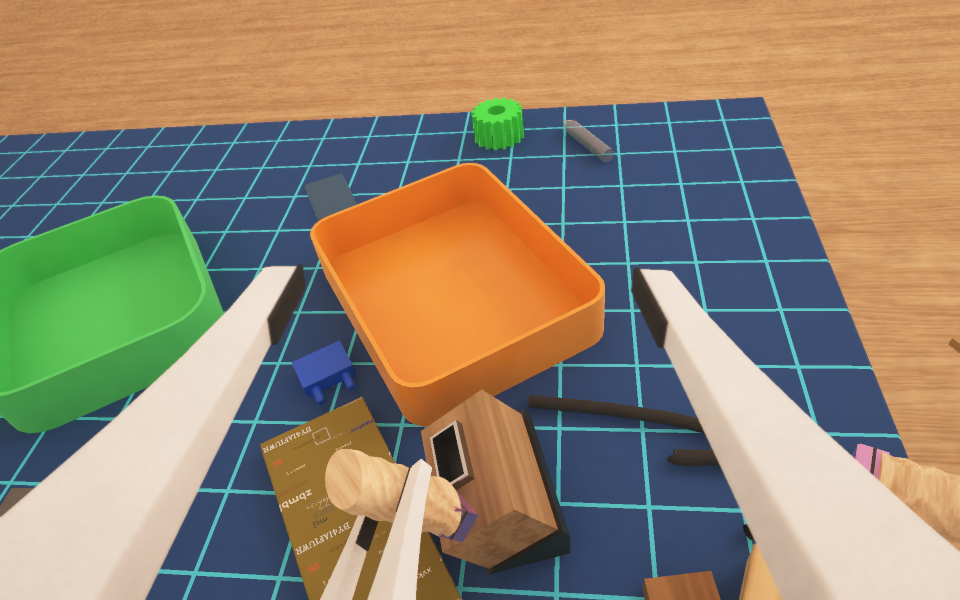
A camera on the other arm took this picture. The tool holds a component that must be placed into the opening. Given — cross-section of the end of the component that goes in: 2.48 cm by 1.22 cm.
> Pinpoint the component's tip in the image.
[456, 510]
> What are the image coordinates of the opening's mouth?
[447, 455]
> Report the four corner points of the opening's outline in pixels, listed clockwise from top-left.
[432, 438], [453, 424], [464, 473], [441, 488]
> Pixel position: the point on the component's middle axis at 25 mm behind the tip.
[408, 496]
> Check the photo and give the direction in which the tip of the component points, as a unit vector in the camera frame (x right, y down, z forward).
[0.70, 0.40, 0.59]
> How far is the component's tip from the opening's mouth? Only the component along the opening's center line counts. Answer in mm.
1 mm
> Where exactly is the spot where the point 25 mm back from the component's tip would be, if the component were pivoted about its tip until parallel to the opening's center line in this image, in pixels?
[413, 492]
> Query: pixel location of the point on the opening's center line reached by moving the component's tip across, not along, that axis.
[445, 454]
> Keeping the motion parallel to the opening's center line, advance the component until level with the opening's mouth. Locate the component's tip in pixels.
[458, 511]
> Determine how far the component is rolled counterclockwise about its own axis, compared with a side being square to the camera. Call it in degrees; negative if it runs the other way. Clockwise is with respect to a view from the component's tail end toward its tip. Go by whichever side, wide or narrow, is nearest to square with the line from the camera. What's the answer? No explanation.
-23
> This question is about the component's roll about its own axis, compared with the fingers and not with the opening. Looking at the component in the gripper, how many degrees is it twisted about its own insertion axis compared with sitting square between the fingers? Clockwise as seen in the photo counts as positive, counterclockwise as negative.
-28°
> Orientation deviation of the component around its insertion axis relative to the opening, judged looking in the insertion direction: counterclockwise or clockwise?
counterclockwise
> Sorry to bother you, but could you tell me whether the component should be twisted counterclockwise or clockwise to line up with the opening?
Clockwise
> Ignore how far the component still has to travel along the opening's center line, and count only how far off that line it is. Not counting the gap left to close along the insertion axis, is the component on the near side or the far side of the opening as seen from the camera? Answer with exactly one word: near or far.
near
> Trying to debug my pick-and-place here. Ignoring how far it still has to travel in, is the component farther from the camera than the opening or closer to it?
Closer
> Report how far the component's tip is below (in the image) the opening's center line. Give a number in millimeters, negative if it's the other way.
19
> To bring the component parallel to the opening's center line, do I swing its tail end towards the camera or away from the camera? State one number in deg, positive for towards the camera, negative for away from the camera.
5
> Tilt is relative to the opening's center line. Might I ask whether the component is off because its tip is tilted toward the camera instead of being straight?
Yes
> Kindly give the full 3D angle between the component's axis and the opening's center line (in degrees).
7
